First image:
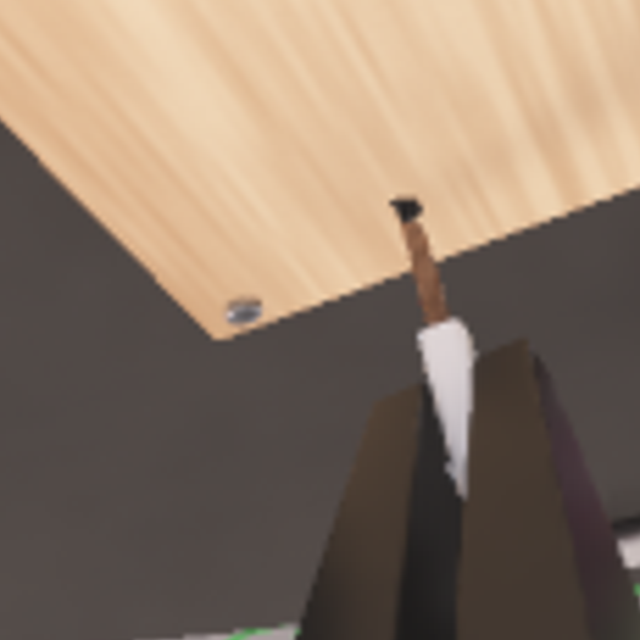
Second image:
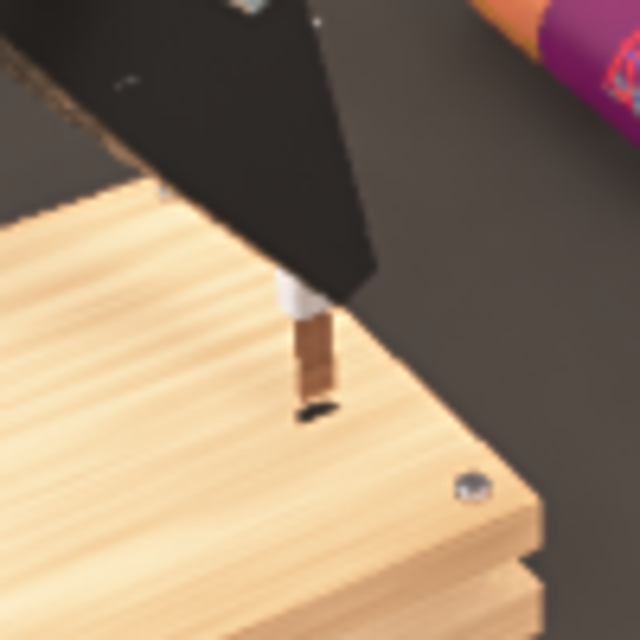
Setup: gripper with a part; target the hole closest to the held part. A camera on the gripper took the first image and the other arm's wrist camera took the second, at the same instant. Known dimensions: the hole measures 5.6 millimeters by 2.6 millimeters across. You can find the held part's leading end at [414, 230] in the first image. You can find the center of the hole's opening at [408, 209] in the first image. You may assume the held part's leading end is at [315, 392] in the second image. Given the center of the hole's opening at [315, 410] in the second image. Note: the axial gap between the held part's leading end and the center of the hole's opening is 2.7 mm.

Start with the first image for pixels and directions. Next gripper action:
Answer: It's lined up and straight, so slide it straight in.

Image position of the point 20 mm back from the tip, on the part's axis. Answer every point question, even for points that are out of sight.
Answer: [462, 400]

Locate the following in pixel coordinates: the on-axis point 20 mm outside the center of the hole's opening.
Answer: [454, 375]

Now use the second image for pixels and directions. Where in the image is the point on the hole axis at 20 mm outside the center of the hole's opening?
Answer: [304, 272]

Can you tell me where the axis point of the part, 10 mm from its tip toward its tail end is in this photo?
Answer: [309, 323]

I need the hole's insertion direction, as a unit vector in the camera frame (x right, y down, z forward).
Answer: [0.05, 0.82, 0.56]

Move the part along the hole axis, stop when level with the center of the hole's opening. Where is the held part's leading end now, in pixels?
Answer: [316, 410]

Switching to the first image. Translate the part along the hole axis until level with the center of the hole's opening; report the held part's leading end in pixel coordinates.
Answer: [408, 209]
